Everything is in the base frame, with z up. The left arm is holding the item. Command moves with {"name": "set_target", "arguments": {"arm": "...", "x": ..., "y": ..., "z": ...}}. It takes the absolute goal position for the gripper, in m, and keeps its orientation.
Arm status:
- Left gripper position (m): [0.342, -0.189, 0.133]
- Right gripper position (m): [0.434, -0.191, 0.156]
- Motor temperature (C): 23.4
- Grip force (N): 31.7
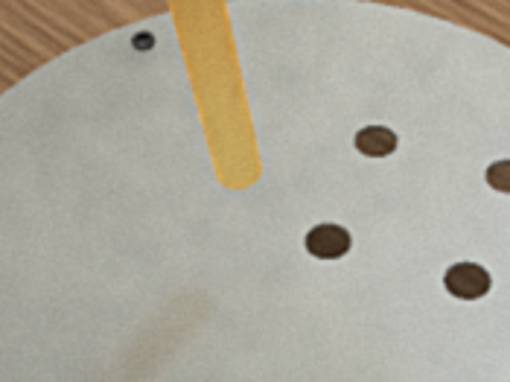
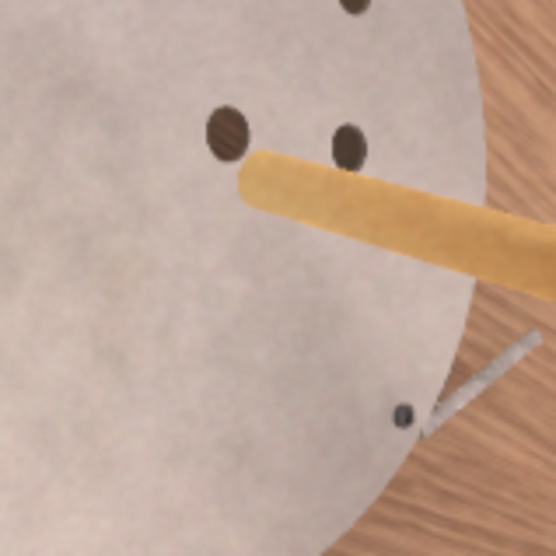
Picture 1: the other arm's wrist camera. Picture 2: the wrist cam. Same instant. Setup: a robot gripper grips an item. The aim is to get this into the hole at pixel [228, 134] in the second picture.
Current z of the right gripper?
0.156
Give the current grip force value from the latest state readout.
31.7 N
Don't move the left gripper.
{"name": "set_target", "arguments": {"arm": "left", "x": 0.342, "y": -0.189, "z": 0.133}}
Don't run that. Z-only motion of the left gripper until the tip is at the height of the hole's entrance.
{"name": "set_target", "arguments": {"arm": "left", "x": 0.342, "y": -0.189, "z": 0.108}}
